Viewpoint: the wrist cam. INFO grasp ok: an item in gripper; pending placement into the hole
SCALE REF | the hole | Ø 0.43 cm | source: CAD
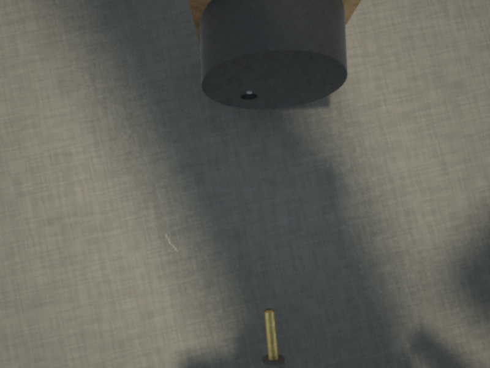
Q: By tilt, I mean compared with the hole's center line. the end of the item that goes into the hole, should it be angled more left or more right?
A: right
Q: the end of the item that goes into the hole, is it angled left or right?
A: left
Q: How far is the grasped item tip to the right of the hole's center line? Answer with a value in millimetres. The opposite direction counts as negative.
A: 4.9
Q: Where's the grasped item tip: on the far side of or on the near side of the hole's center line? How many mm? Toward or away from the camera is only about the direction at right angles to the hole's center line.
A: 1.0 mm to the far side
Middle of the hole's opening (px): (249, 96)
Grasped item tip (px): (268, 309)
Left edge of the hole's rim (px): (243, 97)
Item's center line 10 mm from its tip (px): (271, 336)
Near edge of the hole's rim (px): (248, 94)
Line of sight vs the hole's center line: 70°
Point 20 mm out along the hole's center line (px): (250, 147)
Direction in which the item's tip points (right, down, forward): [-0.09, -0.99, 0.12]
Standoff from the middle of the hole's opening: 82.6 mm
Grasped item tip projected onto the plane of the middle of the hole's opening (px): (261, 96)
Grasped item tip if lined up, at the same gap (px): (256, 310)
